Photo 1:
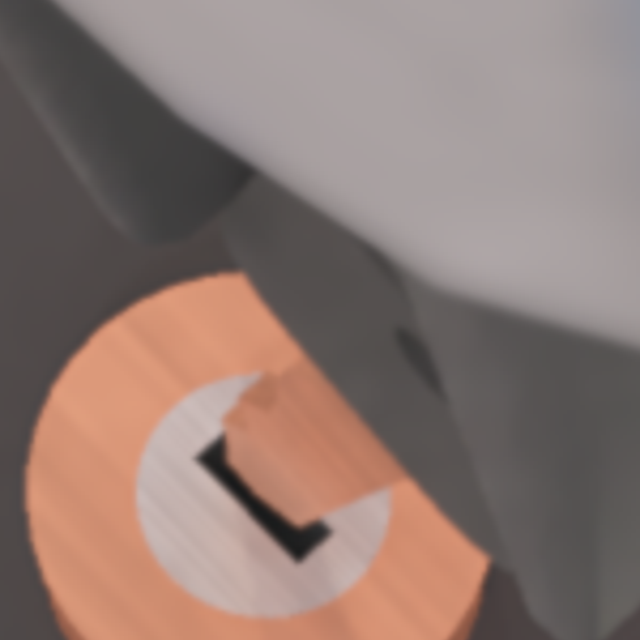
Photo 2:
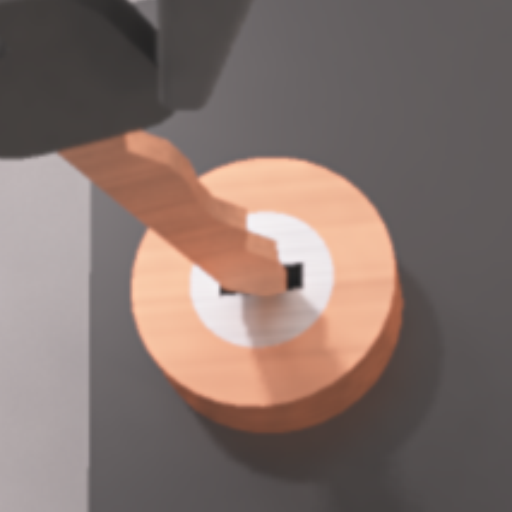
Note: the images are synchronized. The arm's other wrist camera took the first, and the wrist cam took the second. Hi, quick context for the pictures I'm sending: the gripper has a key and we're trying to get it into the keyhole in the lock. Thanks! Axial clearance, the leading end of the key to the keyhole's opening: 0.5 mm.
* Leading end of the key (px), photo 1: x=256, y=465
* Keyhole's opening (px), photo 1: x=264, y=495
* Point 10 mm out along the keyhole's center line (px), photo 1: x=261, y=433
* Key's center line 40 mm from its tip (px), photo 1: x=416, y=370
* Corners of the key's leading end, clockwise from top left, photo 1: x=228, y=461, x=257, y=436, x=284, y=468, x=256, y=493
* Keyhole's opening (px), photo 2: x=261, y=279
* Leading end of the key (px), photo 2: x=275, y=283
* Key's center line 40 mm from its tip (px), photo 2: x=40, y=81
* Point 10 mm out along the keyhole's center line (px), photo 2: x=243, y=235
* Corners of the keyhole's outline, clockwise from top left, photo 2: x=218, y=269, x=303, y=261, x=304, y=289, x=219, y=296
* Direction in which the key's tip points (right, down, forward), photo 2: [0.45, 0.27, 0.85]
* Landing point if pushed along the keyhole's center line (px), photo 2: x=276, y=285
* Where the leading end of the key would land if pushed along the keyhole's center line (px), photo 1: x=257, y=468

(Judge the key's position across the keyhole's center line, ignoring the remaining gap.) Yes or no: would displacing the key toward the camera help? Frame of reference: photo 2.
No

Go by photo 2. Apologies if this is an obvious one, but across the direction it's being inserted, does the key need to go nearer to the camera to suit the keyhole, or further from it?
further

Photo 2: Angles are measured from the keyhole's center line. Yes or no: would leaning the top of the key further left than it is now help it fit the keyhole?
no

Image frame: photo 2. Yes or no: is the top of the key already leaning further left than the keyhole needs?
yes

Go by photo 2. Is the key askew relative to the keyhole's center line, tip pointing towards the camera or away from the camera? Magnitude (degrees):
Towards, 6°

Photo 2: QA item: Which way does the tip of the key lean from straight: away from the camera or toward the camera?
The tip leans 6° toward the camera.

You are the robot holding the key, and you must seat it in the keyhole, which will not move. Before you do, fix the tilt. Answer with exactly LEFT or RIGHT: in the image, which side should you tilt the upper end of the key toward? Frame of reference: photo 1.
LEFT

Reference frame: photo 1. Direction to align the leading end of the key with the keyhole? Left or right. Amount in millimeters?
0 mm

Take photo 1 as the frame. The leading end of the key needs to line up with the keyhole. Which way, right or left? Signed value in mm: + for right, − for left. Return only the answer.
0
